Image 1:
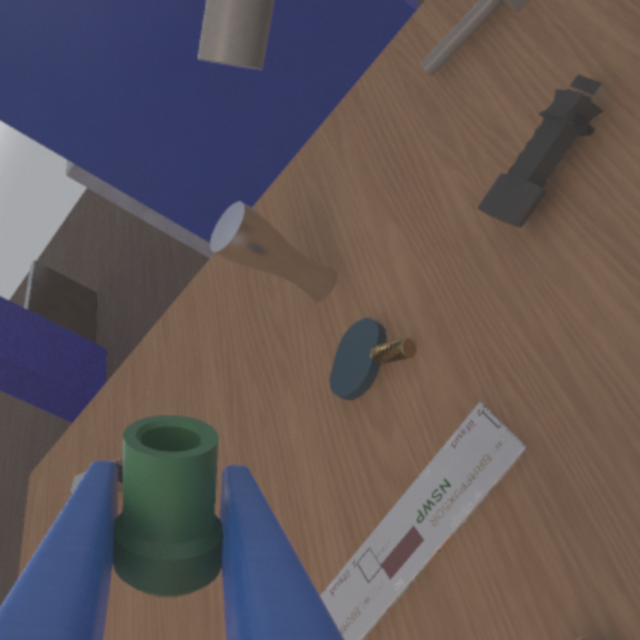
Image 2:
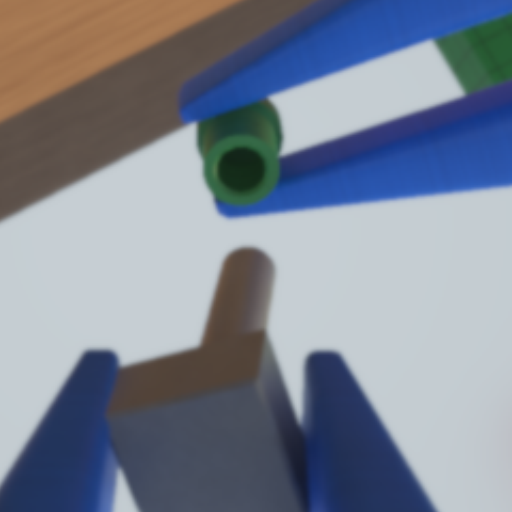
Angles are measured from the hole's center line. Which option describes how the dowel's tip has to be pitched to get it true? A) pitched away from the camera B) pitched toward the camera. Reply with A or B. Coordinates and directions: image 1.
A
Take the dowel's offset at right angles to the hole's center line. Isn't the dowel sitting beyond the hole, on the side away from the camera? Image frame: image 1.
No
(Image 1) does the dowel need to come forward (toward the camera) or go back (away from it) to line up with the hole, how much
back, 2 mm
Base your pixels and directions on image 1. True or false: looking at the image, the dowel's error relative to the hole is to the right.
True
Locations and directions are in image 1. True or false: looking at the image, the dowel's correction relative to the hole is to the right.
False
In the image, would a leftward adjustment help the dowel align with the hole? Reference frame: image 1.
Yes
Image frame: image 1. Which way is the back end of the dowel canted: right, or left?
It's canted right.
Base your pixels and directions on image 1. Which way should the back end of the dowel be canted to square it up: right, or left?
It should be canted left.
